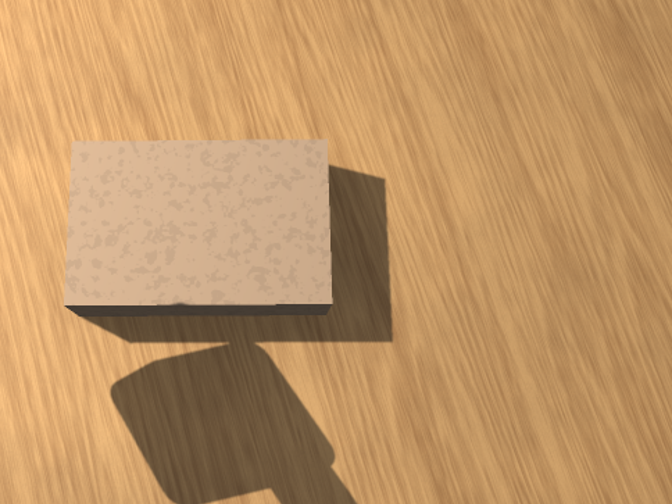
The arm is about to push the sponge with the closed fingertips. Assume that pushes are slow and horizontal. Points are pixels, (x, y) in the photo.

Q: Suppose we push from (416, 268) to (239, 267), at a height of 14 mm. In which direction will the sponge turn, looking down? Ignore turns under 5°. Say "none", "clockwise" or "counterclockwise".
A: clockwise
